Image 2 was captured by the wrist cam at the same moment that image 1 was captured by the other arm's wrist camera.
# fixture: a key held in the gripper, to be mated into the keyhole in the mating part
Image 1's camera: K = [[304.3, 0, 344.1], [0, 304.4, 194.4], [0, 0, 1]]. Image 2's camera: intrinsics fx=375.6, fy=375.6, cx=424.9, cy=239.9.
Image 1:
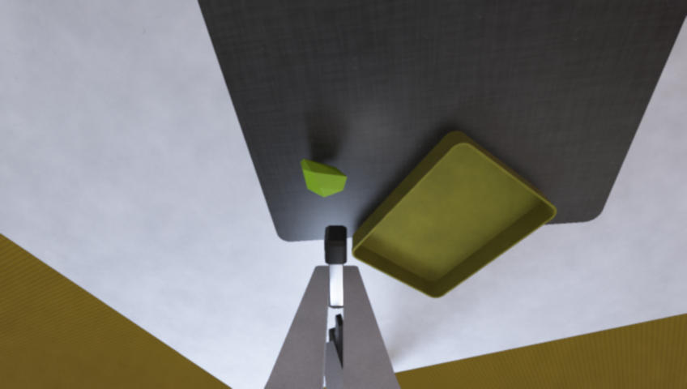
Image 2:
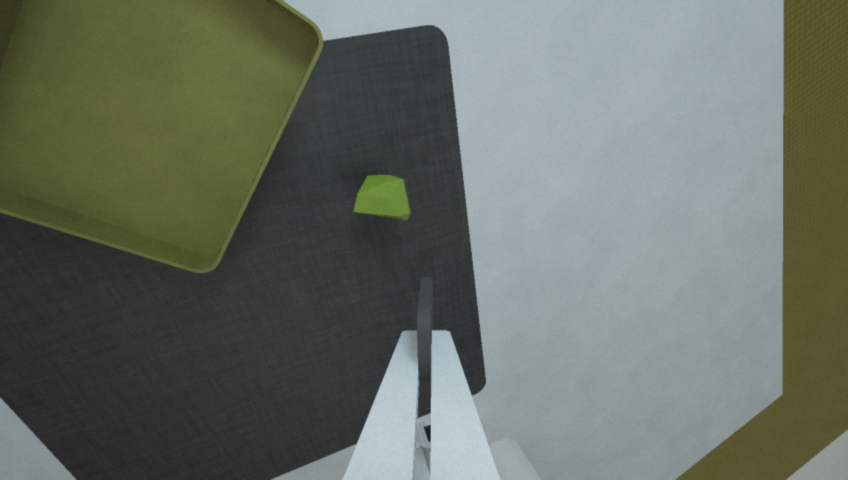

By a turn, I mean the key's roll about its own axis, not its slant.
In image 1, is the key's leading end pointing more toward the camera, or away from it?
toward

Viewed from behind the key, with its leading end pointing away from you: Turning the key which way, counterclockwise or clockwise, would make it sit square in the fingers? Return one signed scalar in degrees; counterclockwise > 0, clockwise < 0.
1.4

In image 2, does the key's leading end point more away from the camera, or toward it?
away
